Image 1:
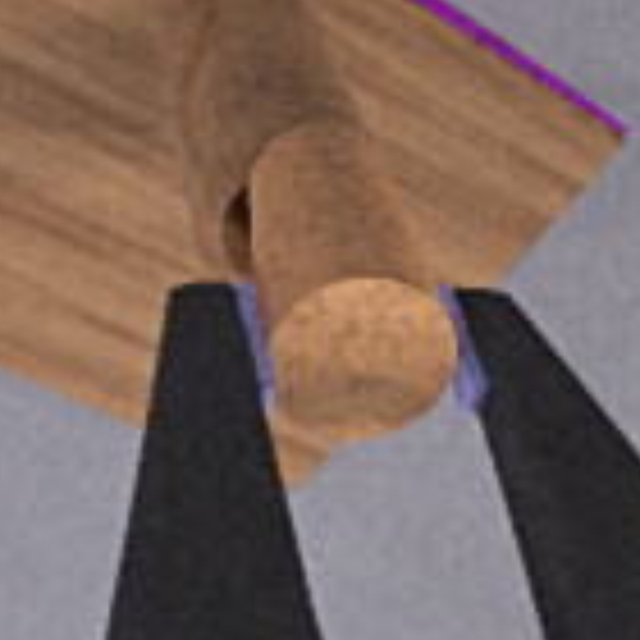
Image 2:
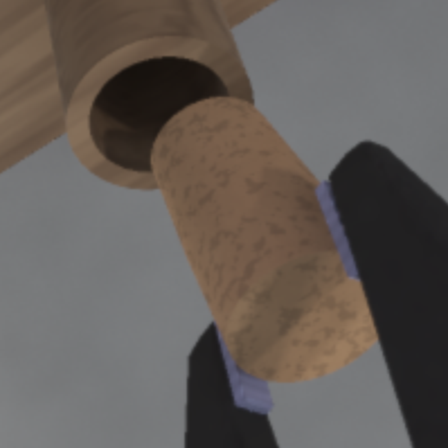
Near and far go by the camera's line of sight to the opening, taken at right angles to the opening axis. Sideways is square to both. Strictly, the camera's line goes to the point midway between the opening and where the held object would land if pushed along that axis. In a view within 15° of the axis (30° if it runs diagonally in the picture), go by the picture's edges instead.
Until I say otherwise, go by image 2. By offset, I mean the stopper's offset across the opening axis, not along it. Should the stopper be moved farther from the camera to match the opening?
No
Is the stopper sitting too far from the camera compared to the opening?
Yes
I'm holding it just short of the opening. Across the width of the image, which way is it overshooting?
To the right.
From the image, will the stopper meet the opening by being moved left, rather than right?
Yes
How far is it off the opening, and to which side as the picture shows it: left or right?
5 mm to the right
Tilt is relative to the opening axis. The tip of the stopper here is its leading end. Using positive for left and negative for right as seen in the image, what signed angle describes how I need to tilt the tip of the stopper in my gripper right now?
-8°
